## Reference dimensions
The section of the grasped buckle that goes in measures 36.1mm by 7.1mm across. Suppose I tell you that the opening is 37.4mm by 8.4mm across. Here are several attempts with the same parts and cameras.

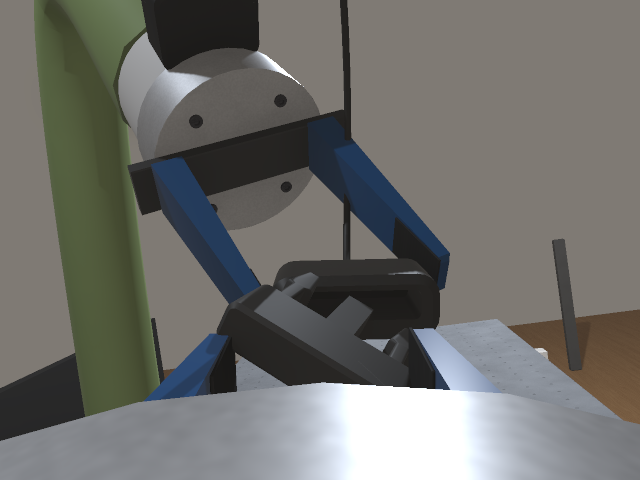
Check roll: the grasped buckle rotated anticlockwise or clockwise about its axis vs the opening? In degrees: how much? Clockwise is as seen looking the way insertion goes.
Clockwise, 27.6°

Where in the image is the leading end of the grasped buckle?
[356, 313]

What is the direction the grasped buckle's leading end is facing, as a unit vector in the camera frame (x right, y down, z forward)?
[0.31, -0.16, 0.94]

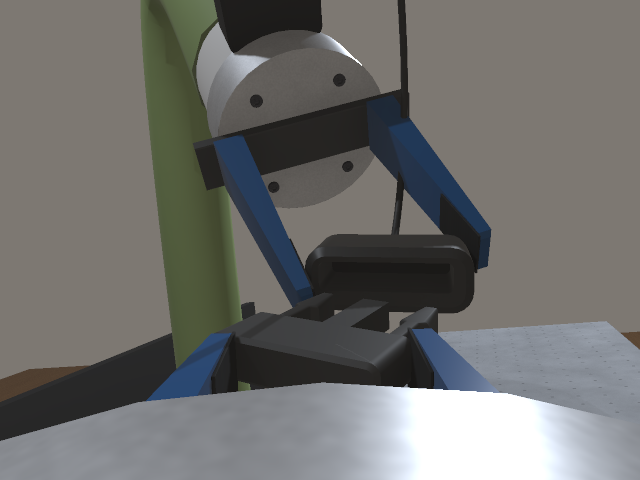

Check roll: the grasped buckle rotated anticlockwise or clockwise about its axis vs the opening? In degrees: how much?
0.0°

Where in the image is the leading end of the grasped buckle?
[377, 313]

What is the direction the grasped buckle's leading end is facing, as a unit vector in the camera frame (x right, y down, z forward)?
[0.52, -0.17, 0.84]

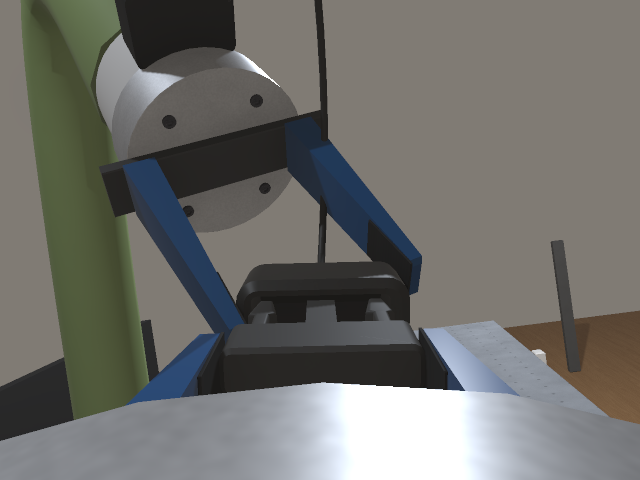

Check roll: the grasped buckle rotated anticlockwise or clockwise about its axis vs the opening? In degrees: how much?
0.0°

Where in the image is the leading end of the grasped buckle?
[321, 312]

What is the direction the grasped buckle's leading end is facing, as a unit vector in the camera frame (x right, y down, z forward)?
[0.00, -0.15, 0.99]

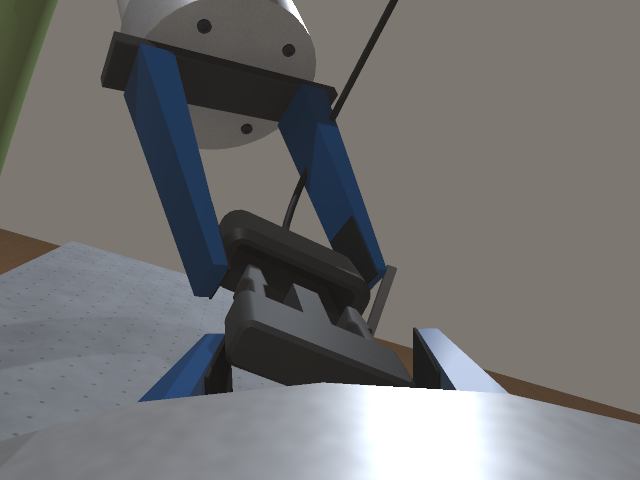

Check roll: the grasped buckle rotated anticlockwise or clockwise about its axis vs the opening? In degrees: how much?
0.0°

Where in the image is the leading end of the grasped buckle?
[299, 299]

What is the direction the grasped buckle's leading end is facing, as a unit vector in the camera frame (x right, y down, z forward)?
[-0.17, -0.27, 0.95]

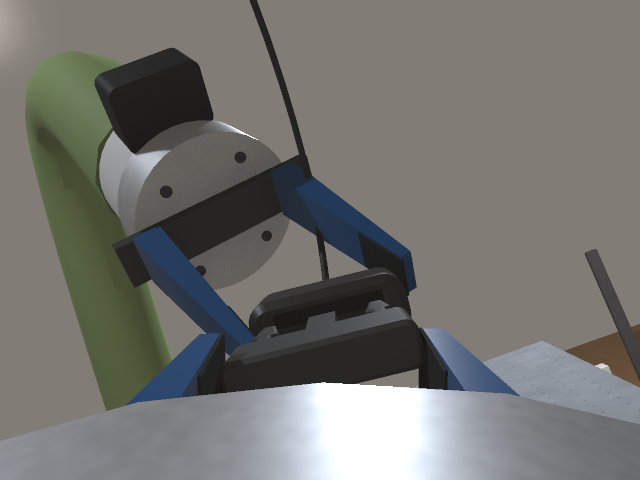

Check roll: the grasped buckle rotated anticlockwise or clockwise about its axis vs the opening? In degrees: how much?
0.0°

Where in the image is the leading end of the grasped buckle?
[324, 326]

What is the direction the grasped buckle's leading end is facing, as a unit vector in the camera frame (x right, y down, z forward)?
[0.02, -0.04, 1.00]
